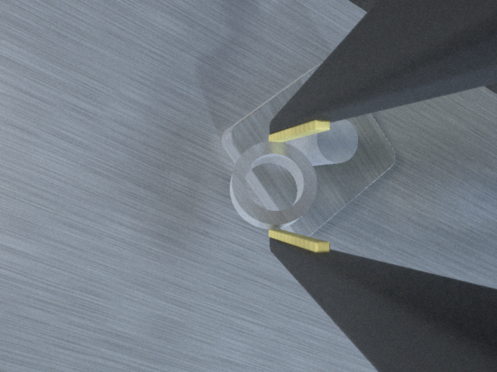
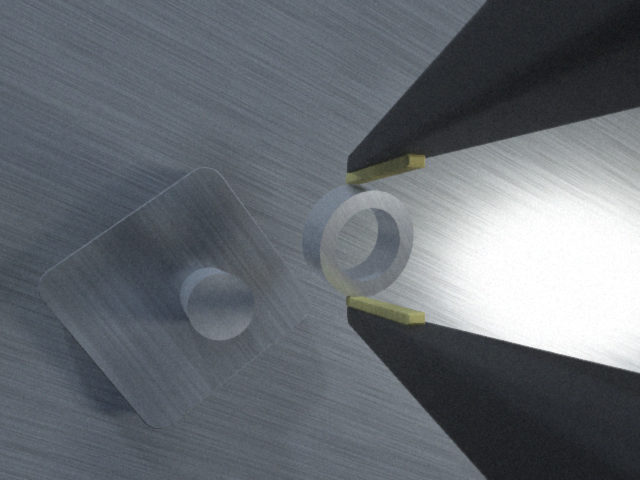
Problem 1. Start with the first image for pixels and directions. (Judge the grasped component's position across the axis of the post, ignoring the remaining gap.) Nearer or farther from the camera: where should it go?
farther
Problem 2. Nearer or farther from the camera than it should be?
nearer
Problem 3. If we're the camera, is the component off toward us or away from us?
toward us
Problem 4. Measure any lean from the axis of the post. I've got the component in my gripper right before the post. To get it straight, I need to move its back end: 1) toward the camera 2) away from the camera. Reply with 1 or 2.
2
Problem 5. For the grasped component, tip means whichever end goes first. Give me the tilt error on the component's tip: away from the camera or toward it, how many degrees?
Away from the camera, 9.4°
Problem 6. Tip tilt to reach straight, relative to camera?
9.4° toward the camera.
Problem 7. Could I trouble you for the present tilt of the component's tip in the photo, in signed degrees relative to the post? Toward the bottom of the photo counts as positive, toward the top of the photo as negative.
+15.6°
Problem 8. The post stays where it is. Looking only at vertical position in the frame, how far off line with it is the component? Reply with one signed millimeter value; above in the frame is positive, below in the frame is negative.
-15 mm
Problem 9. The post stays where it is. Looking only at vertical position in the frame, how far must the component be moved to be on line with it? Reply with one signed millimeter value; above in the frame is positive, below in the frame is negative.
+15 mm
